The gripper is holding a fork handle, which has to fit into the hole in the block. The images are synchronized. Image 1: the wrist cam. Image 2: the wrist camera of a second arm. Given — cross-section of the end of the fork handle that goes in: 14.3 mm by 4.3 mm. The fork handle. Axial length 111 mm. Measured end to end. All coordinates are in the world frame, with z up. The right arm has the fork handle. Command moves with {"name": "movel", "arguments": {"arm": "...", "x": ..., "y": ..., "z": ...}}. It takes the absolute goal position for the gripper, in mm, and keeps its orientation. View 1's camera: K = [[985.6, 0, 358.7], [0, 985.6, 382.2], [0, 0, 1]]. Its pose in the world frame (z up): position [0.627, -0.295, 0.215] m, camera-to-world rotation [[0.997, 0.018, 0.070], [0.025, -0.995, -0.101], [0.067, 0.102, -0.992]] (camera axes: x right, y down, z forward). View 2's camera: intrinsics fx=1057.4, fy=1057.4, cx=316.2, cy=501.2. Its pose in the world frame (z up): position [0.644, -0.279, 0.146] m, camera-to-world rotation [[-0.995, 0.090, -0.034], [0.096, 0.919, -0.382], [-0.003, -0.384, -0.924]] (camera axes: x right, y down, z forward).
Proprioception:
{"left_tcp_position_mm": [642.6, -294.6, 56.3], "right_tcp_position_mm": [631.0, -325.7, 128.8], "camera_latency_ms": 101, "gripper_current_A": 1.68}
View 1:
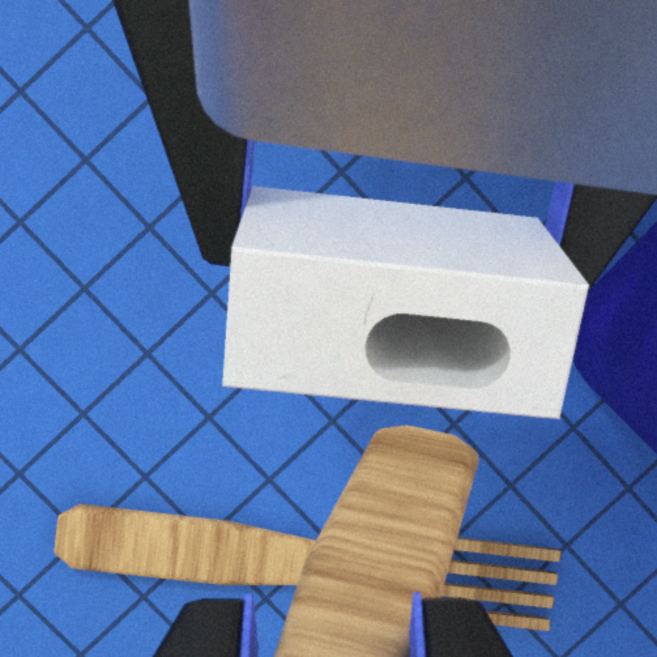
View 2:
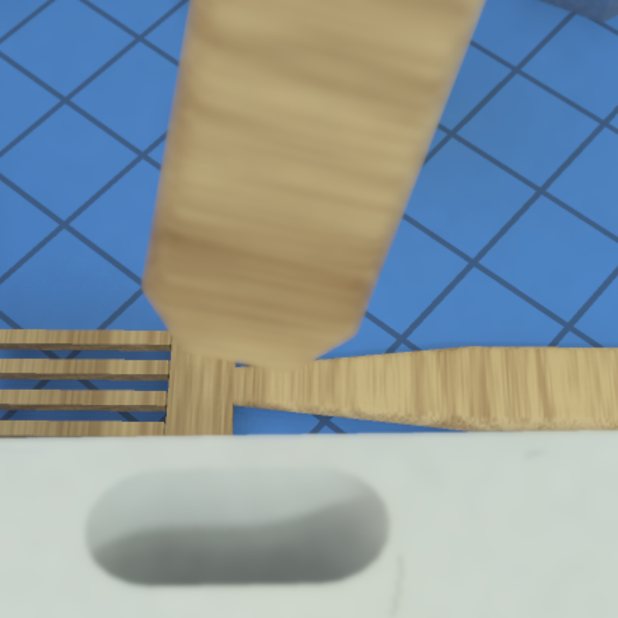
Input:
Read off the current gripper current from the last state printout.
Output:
1.68 A
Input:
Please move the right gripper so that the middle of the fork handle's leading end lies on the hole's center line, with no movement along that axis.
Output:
{"name": "movel", "arguments": {"arm": "right", "x": 631.9, "y": -315.9, "z": 132.0}}
